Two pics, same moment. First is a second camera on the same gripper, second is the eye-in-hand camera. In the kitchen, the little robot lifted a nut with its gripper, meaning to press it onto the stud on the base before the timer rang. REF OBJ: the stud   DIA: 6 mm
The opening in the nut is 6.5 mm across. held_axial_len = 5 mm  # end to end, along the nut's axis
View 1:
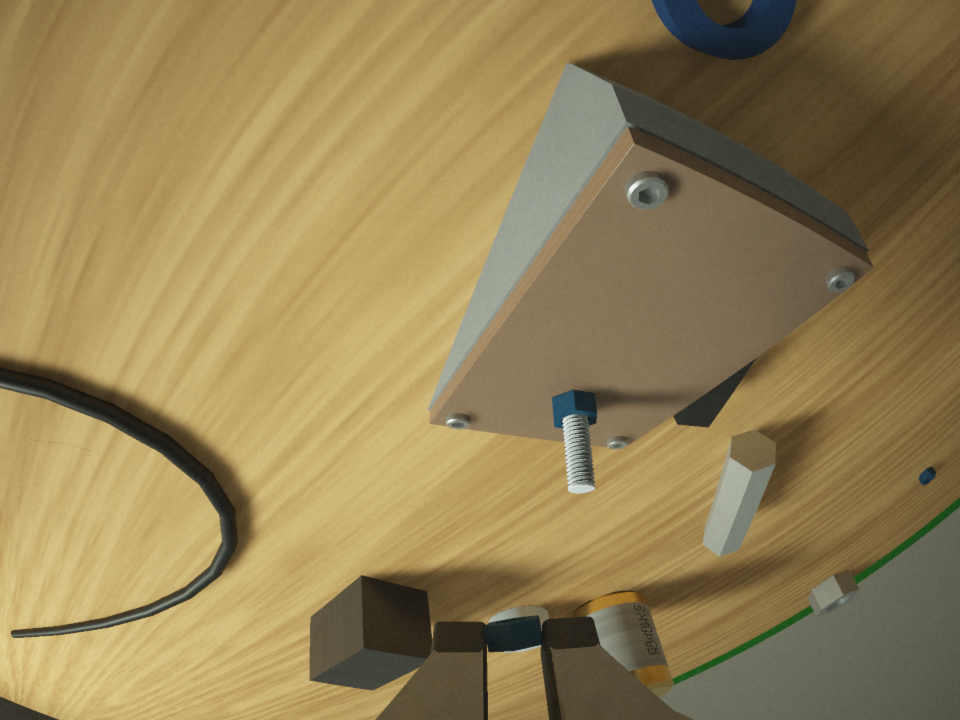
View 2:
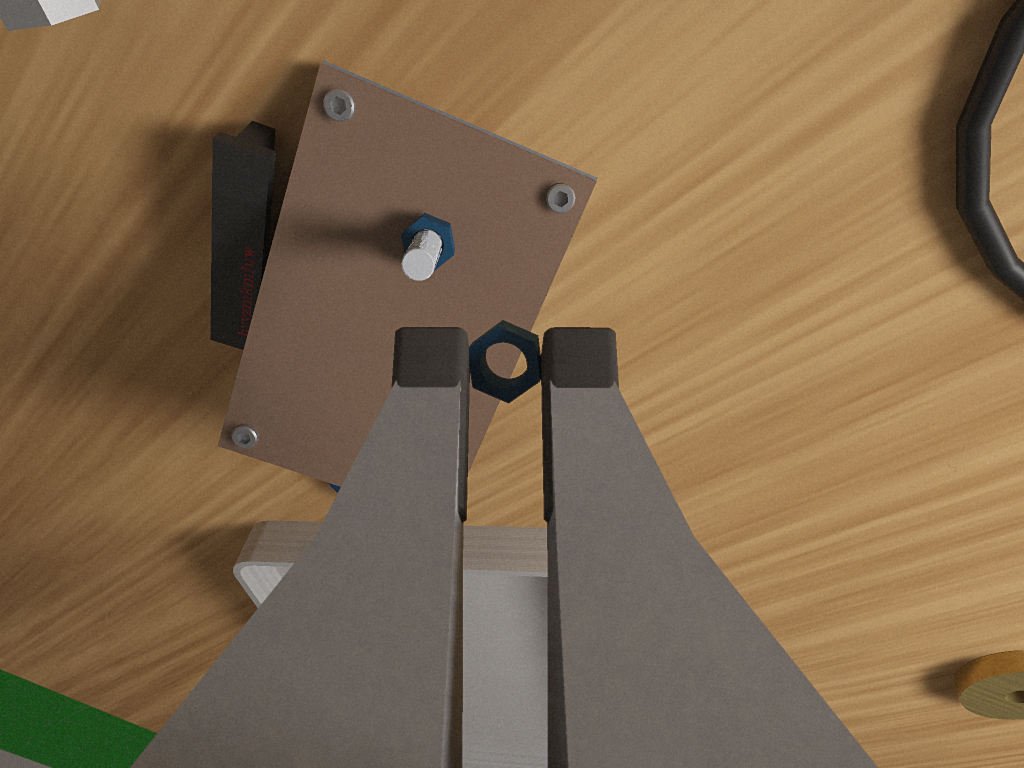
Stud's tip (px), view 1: [582, 489]
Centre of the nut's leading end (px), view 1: [512, 620]
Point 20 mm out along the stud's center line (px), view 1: [589, 583]
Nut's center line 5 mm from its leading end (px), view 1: [516, 646]
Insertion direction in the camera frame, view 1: [-0.02, -0.86, 0.52]
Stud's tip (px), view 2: [417, 265]
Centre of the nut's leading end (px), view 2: [508, 356]
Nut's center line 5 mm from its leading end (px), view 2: [503, 365]
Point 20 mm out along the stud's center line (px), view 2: [402, 297]
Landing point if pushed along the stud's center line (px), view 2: [507, 302]
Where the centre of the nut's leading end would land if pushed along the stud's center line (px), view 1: [507, 482]
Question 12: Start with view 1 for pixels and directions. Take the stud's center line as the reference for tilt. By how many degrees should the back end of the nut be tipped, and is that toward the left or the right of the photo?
6.4°, toward the left.
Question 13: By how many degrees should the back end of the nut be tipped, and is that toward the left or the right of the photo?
6.4°, toward the left.
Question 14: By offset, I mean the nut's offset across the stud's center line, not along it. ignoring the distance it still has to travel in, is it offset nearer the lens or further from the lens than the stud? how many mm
nearer the lens, 8.6 mm
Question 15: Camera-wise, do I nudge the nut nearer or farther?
farther
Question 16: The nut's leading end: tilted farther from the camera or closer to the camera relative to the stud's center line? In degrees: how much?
Closer, 8.5 deg
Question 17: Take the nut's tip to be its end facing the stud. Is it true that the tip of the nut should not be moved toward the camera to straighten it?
Yes
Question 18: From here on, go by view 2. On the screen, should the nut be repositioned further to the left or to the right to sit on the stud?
It should be repositioned further to the left.
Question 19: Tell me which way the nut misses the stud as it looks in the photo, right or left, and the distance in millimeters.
Right, 17.0 millimeters
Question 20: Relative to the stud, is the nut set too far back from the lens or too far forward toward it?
Too far back from the lens, 3.1 mm.
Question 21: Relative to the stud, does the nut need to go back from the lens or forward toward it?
Forward toward the lens, 3.1 mm.
